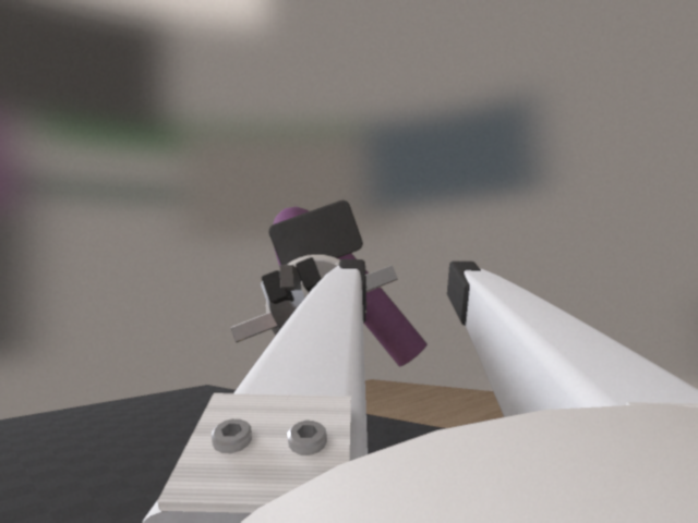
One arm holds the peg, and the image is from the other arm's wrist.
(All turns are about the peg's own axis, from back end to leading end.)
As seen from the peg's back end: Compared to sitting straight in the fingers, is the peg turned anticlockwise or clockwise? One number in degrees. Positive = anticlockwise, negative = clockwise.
18
